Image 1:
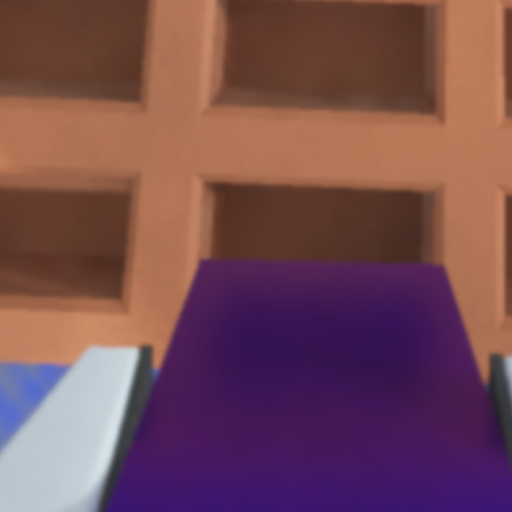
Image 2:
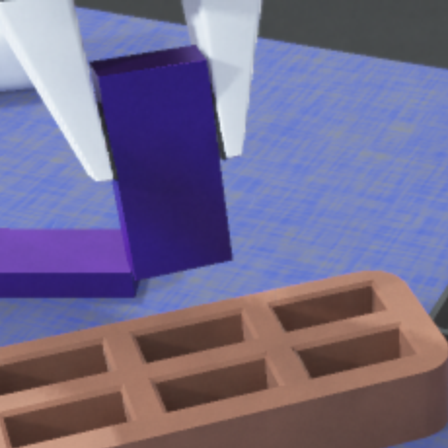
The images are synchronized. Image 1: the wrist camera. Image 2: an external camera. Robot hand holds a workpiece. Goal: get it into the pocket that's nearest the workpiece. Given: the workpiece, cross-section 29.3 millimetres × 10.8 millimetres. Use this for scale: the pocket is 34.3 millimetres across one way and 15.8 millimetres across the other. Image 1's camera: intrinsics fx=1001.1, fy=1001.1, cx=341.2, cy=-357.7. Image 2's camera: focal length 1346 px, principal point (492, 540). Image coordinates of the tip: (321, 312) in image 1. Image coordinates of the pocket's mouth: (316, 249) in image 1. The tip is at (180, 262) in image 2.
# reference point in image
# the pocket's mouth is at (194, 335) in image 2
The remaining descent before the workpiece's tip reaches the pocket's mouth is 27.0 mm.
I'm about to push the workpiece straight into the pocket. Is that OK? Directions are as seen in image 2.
Yes. It's lined up and straight, so push it straight in.
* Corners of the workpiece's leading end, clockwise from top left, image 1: (200, 258), (444, 264), (444, 368), (194, 362)
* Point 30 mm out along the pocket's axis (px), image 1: (312, 327)
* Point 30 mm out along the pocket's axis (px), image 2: (181, 251)
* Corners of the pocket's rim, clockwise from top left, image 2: (134, 333), (240, 310), (254, 336), (146, 360)
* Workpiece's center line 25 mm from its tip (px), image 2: (168, 185)
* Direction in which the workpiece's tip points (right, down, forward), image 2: [-0.02, 0.73, 0.68]
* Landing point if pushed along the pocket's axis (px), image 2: (192, 336)
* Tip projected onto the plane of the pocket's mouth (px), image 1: (322, 245)
